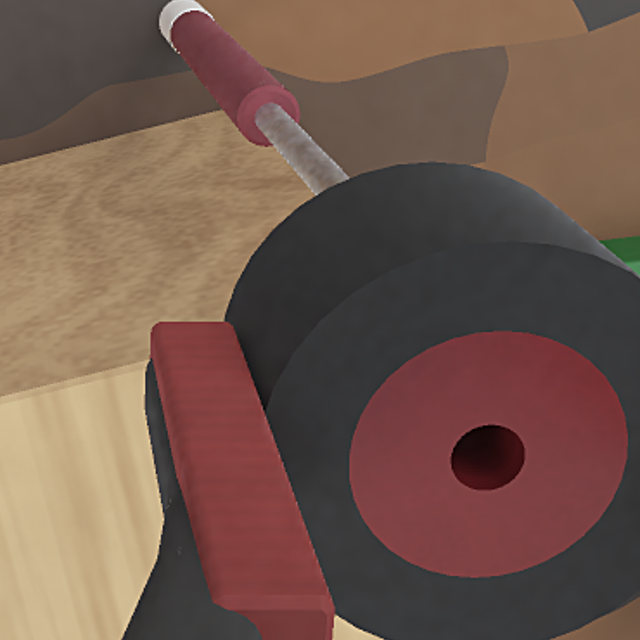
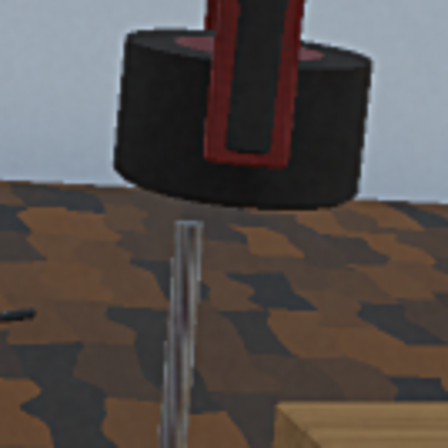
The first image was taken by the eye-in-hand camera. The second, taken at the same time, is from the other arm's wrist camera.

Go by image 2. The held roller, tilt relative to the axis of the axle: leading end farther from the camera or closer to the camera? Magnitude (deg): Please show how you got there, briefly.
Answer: If it were straight, the held roller would be seen about 81° from end-on
It's seen about 79° from end-on
Its back end leans 81 - 79 = 2° closer to the camera, so its leading end points farther from the camera
Final answer: farther, 2°

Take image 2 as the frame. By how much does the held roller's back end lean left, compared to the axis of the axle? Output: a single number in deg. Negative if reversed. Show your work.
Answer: Leading end at [234, 183]
10 mm back along its center line: [242, 105]
If it were straight, that would be at [241, 104]
The difference has a component of 1.8 px right
At about 7.94 px/mm, that's 1.8 / 7.94 = 0.2 mm
Its back end leans asin(0.2 / 10) = 1° that way, so its leading end points left
Final answer: -1
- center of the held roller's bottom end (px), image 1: [412, 342]
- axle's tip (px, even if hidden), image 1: [396, 257]
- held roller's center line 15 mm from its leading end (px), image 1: [475, 439]
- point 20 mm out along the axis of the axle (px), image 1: [492, 362]
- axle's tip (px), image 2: [190, 222]
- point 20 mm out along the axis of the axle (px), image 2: [202, 66]
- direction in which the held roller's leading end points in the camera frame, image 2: [-0.10, 0.99, 0.10]
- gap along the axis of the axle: 5.5 mm
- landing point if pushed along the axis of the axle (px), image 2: [231, 226]
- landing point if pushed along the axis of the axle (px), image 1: [390, 315]
